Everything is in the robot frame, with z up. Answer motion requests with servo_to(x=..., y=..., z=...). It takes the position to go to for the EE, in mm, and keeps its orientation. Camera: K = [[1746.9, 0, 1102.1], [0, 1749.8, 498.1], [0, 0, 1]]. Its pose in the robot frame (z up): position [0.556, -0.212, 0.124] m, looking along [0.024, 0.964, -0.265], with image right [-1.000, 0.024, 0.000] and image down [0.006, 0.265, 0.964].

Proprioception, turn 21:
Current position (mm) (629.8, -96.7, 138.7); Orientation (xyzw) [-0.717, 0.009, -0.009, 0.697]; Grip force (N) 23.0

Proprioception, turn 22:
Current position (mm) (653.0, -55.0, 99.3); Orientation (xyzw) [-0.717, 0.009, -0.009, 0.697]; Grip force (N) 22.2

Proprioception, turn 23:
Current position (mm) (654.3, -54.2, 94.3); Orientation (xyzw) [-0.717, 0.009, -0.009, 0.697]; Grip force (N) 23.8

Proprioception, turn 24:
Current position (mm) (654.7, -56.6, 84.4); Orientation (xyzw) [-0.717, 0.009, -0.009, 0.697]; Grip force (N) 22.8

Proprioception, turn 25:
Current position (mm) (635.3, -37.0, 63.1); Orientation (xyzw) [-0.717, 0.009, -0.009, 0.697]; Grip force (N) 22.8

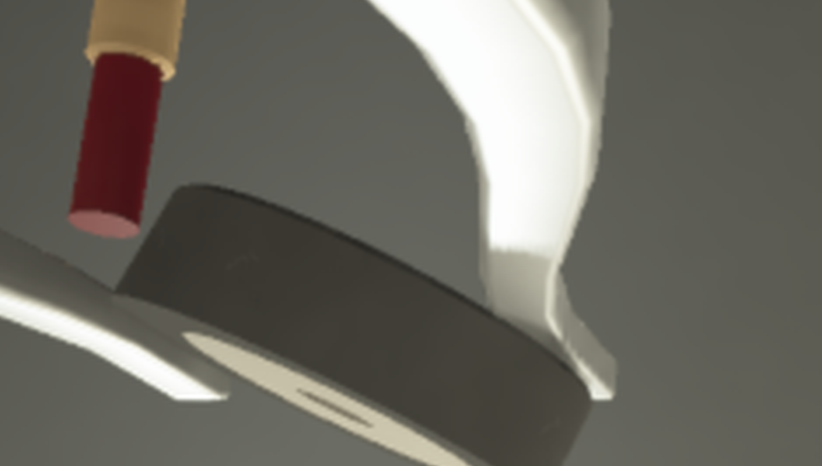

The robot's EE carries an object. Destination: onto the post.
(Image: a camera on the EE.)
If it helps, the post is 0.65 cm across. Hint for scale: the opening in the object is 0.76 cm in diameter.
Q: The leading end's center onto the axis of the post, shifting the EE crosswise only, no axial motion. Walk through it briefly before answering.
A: Now at (635.3, -37.0, 63.1)
Move by (34.2, 5.9, 0.0)
x: 635.3 + 34.2 = 669.5
y: -37.0 + 5.9 = -31.1
z: 63.1 + 0.0 = 63.1
Answer: servo_to(x=669.5, y=-31.1, z=63.1)
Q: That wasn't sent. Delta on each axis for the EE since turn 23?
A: (-19.0, 17.2, -31.2)
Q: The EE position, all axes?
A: (635.3, -37.0, 63.1)
